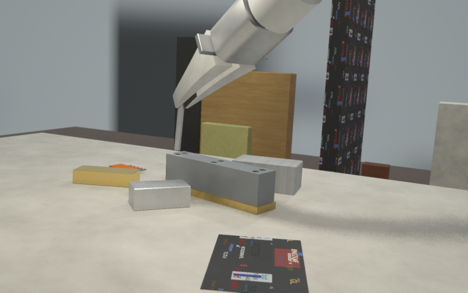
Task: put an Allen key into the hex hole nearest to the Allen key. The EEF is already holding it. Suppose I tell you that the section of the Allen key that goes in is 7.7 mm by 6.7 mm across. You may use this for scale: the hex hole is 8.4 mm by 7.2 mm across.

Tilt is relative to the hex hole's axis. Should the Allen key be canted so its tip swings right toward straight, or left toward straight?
Right
